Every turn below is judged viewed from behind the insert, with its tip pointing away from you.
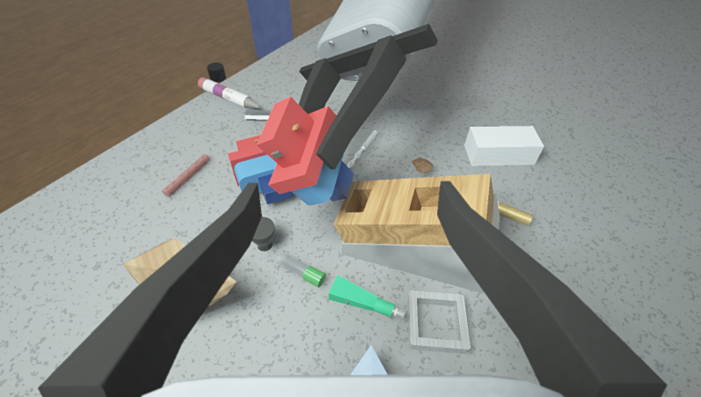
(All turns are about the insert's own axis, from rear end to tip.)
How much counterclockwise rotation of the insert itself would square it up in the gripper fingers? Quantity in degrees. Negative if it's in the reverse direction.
-12
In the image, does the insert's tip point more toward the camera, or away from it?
Away
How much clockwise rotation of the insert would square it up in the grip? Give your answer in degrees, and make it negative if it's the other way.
+12
